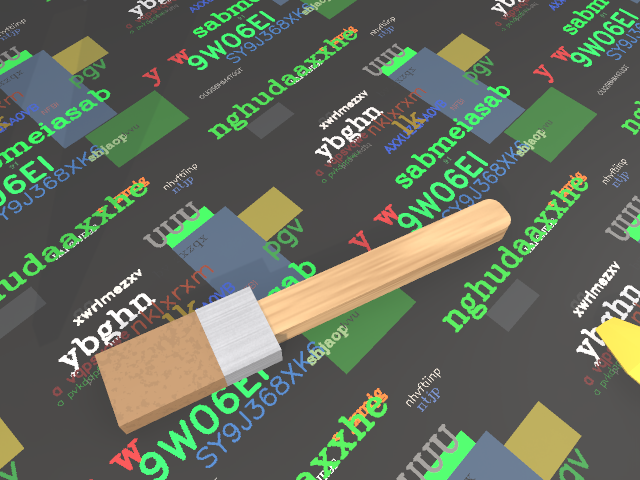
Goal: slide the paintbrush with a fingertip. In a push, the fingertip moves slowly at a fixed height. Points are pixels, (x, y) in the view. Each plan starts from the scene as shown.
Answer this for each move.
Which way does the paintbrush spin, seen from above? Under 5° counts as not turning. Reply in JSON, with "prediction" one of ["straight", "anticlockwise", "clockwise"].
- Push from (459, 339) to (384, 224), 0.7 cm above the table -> {"prediction": "anticlockwise"}
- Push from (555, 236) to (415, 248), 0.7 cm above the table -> {"prediction": "anticlockwise"}
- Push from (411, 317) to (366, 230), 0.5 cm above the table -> {"prediction": "anticlockwise"}
